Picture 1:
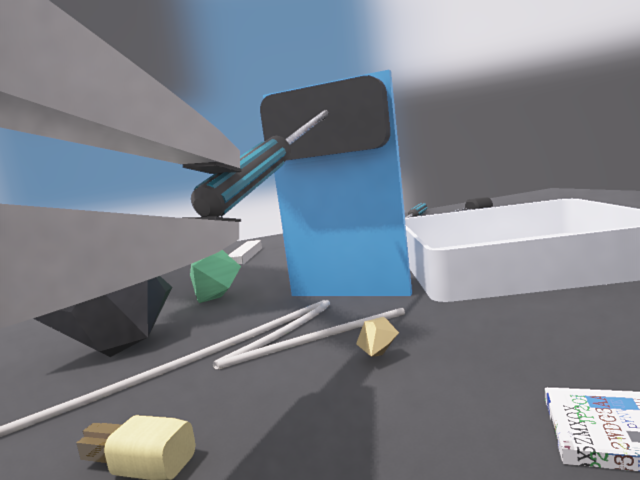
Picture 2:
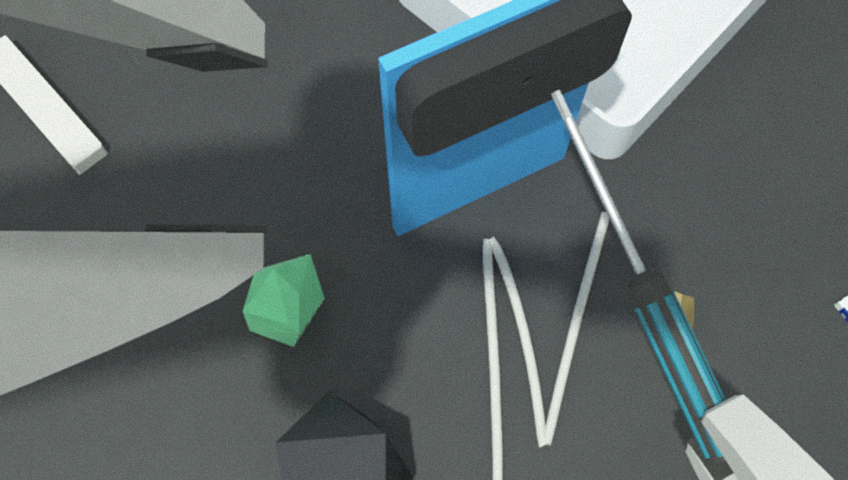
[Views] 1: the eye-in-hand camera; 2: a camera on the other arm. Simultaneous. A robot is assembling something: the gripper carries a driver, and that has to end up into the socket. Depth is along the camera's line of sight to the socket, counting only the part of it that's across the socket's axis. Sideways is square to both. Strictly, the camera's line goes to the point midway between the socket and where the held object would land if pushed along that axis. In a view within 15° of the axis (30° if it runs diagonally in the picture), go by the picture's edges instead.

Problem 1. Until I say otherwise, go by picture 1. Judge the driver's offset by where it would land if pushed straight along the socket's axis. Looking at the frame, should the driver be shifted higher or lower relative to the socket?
Lower
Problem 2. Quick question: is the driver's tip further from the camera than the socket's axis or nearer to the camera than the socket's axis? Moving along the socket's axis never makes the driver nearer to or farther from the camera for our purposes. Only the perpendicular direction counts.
Nearer
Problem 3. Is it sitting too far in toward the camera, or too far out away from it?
Too far in toward the camera
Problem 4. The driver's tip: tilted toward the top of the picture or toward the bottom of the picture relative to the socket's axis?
Up
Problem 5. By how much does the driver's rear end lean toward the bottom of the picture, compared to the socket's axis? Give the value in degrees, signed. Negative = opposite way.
16.1
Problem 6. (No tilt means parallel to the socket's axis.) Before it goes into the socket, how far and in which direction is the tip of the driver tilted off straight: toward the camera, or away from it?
3.5° away from the camera
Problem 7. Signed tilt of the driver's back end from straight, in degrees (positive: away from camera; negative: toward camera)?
-3.5°
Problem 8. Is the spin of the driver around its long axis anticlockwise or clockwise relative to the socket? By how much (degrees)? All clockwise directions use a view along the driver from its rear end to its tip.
Unclear from this view: somewhere between 11.0° clockwise and 22.0° anticlockwise. A closer look or another angle would help.
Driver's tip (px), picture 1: (326, 112)
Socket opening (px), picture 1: (322, 116)
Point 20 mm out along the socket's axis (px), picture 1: (309, 115)
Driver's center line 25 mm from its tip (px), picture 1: (311, 123)
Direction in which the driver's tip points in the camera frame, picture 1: [0.34, -0.48, 0.81]
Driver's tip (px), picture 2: (555, 91)
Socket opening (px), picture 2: (527, 80)
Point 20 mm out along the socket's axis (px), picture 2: (556, 127)
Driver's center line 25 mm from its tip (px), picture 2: (587, 159)
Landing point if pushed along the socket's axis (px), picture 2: (542, 71)
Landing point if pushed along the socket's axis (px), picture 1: (331, 113)
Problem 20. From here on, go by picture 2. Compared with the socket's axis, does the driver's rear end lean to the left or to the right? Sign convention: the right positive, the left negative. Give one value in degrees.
-6.7
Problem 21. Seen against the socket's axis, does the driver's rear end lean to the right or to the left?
Left
